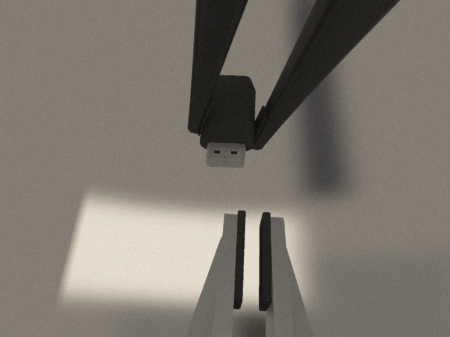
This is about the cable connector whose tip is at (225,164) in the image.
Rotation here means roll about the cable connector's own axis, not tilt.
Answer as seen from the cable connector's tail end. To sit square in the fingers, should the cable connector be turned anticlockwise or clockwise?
anticlockwise
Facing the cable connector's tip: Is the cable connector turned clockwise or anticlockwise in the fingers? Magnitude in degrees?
22° anticlockwise
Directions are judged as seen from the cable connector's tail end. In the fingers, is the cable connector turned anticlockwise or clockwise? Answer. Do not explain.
clockwise
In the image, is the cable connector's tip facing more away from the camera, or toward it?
toward
